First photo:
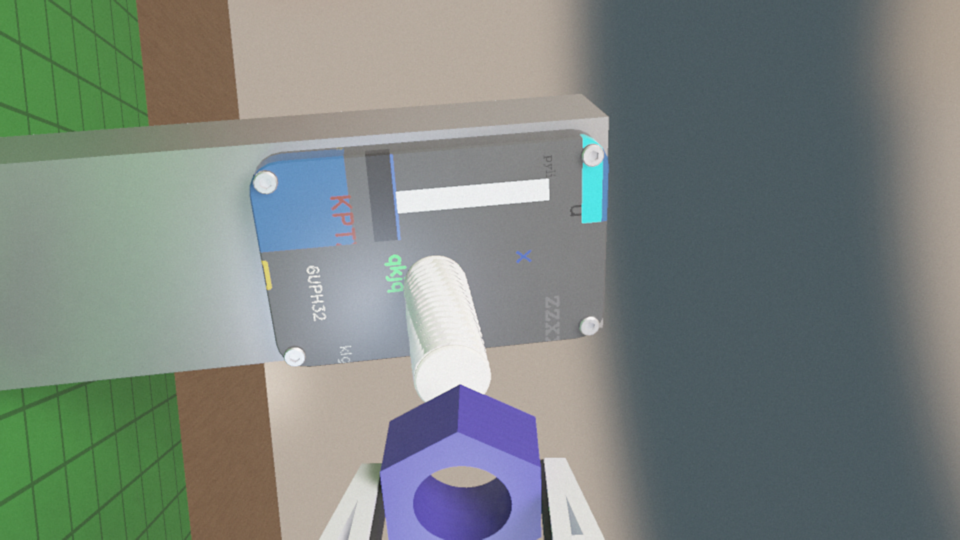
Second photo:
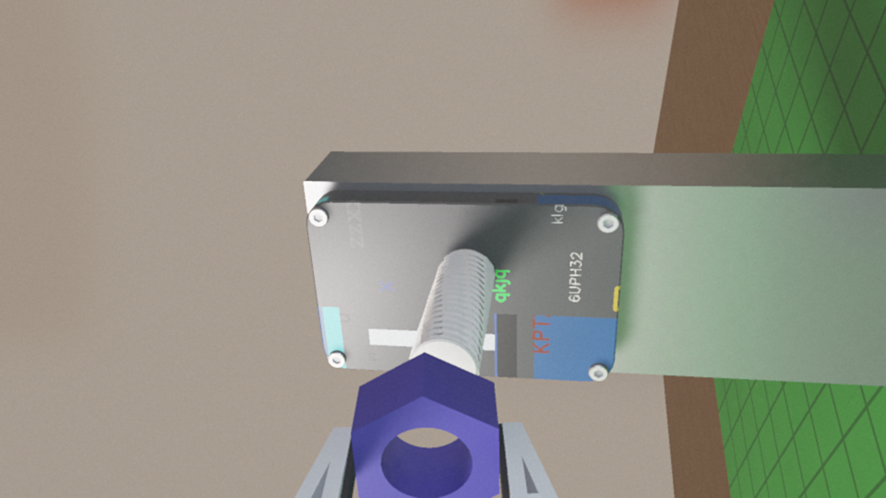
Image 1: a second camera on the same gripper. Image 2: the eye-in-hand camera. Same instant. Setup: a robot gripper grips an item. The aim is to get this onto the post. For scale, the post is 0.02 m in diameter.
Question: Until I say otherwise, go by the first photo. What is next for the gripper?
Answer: Tilt the item's back end 8° right, pivoting on its leading end. Move the item 3.6 mm towards the camera. Then push it straight on.
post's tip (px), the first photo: (452, 380)
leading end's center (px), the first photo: (464, 451)
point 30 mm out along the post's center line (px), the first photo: (467, 456)
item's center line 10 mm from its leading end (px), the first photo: (463, 482)
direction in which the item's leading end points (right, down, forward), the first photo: [0.01, -0.43, 0.90]
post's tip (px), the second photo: (443, 369)
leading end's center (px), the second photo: (428, 414)
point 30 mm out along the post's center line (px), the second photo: (424, 443)
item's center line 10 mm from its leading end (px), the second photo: (427, 442)
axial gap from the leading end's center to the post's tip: 23.9 mm
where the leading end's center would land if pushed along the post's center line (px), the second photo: (442, 358)
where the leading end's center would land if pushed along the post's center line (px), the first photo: (453, 392)

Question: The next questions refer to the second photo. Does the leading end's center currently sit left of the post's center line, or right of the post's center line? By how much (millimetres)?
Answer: left, 0.8 mm

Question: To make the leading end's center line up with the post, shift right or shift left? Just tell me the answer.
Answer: right
